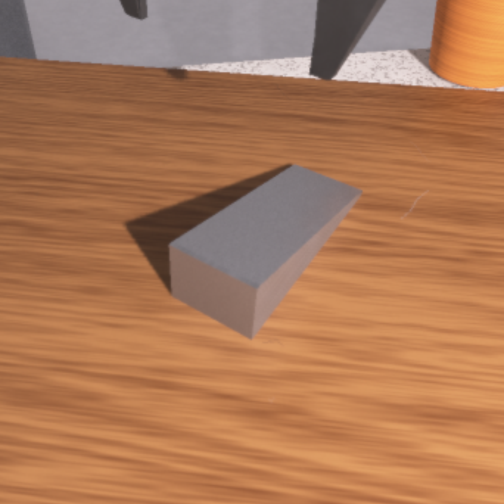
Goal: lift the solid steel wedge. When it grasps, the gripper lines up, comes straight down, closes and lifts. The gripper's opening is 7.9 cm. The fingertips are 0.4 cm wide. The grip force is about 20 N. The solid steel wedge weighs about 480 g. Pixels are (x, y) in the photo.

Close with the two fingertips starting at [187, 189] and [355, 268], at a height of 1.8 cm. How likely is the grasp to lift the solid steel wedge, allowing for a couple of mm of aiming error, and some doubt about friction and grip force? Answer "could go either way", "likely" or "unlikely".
could go either way
